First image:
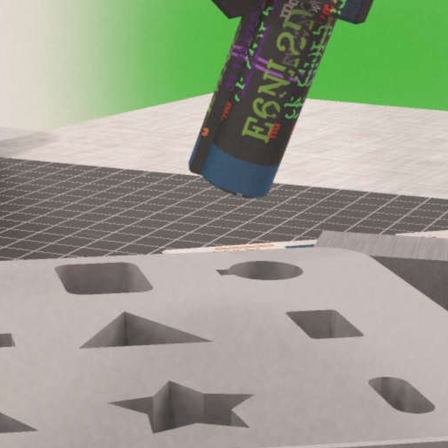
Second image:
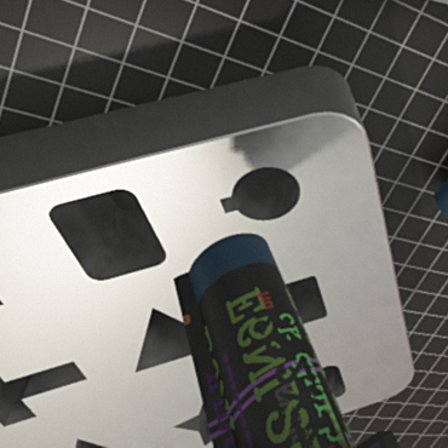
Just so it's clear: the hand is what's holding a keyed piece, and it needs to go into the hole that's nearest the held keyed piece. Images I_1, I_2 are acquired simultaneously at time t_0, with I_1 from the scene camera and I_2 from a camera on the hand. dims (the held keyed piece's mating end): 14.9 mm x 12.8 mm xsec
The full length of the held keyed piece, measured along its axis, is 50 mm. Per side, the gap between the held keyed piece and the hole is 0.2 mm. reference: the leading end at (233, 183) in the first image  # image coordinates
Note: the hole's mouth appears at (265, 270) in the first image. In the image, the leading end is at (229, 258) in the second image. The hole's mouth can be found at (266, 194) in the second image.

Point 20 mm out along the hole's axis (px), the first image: (268, 159)
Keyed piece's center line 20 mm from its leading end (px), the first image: (272, 78)
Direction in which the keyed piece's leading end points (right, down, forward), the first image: [-0.29, 0.87, 0.41]
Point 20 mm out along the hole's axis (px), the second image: (267, 275)
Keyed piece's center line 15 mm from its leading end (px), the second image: (258, 341)
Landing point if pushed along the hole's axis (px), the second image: (234, 196)
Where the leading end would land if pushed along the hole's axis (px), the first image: (231, 269)

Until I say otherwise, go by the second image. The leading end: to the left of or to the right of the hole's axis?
Left

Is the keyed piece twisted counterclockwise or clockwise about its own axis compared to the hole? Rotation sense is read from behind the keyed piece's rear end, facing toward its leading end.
Clockwise

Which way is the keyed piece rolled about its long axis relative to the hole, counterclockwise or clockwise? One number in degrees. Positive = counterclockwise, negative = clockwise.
-9

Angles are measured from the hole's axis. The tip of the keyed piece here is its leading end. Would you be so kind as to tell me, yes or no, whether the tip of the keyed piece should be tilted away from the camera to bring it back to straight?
Yes

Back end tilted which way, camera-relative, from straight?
Away from the camera.
